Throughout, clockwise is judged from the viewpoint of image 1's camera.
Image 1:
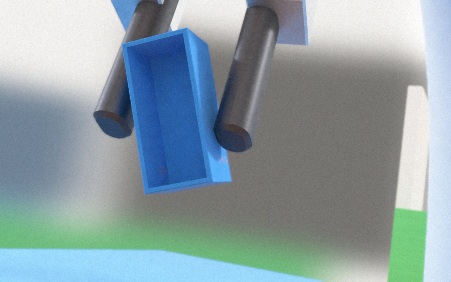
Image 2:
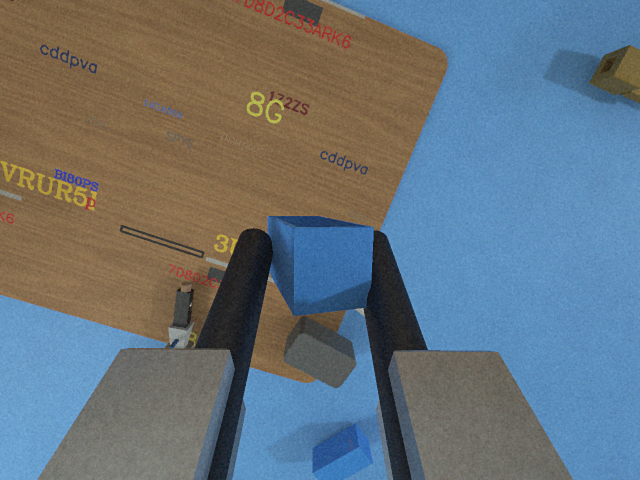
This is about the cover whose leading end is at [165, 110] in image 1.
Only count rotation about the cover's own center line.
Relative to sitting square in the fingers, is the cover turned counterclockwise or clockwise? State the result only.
Counterclockwise

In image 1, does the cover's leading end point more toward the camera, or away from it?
Toward
